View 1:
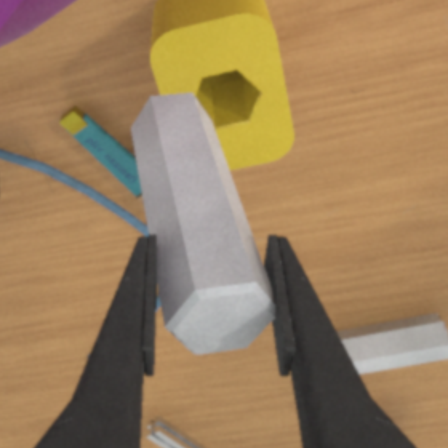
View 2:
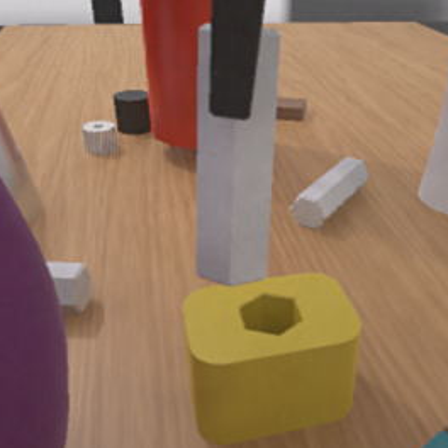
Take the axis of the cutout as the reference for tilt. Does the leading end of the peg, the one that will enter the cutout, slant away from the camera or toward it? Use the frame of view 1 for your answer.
toward
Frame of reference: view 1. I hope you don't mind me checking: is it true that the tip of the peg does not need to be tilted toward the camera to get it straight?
Yes
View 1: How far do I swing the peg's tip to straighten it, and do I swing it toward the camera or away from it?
3°, away from the camera
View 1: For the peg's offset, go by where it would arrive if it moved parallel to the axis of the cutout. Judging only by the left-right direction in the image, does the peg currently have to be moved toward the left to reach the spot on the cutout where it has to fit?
No
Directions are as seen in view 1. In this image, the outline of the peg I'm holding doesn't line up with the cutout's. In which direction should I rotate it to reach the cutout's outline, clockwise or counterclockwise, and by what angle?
Counterclockwise, 15°.
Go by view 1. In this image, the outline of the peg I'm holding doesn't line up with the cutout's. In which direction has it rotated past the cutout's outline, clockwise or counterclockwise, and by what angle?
Clockwise, 15°.
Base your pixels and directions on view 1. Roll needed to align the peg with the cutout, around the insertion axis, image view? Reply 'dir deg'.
ccw 15
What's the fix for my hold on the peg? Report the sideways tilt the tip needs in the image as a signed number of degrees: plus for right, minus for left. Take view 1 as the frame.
9°
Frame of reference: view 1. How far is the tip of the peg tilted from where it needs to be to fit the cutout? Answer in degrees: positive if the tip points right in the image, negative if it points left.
-9°
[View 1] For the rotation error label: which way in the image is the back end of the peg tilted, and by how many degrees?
Right, 9°
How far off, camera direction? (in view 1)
12.5 mm too close to the camera.
